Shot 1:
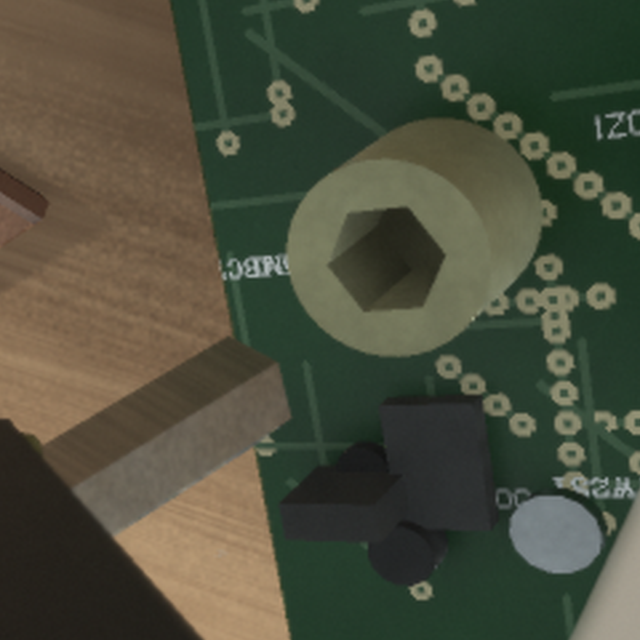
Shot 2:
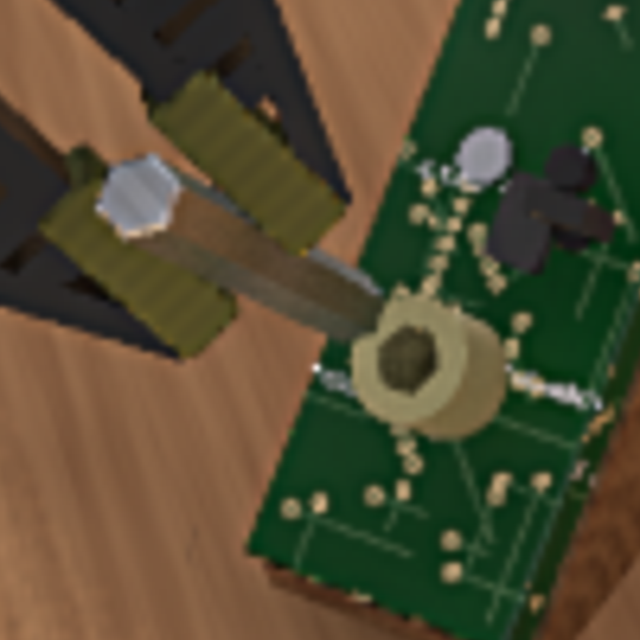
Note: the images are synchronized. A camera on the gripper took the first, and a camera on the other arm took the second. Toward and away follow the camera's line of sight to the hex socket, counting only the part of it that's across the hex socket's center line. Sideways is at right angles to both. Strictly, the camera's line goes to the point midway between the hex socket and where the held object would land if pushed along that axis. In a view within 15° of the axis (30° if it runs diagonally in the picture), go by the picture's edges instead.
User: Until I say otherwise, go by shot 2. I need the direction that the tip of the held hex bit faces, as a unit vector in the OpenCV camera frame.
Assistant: [0.11, 0.14, 0.98]
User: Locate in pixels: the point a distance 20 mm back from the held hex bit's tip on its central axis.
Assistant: (271, 266)
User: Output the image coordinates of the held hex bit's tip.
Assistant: (353, 309)
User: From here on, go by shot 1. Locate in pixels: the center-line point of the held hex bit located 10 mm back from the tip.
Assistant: (128, 461)
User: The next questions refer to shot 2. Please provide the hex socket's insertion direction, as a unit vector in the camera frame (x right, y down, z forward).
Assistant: [0.30, 0.20, 0.93]
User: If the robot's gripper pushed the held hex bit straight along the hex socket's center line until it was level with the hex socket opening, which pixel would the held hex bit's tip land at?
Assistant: (434, 344)
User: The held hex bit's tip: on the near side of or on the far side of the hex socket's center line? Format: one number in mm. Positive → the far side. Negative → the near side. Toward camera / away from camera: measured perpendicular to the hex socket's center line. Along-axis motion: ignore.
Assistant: -2.0
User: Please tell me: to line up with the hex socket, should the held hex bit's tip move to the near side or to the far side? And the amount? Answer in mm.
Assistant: 2.0 mm to the far side
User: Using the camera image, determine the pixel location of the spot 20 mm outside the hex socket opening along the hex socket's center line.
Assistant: (294, 311)
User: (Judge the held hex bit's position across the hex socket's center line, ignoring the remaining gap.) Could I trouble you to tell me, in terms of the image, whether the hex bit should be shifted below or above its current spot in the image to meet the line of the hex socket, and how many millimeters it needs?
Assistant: Below, 2.3 mm
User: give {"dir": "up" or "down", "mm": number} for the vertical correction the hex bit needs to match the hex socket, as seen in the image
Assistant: {"dir": "down", "mm": 2.3}
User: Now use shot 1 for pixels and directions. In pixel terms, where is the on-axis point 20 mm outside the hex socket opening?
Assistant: (234, 385)
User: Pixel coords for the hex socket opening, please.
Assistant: (385, 260)
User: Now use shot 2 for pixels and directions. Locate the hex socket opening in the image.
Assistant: (407, 359)
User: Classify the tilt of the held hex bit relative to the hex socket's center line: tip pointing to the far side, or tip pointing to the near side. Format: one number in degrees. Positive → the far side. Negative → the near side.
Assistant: 12
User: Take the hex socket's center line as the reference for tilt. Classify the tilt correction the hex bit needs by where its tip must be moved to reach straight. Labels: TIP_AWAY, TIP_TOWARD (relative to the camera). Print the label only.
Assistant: TIP_TOWARD
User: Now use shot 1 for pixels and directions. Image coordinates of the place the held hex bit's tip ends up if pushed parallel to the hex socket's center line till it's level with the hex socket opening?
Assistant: (355, 297)
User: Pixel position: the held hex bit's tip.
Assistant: (246, 388)
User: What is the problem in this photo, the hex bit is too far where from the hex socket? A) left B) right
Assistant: A
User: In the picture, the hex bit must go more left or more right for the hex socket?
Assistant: More right
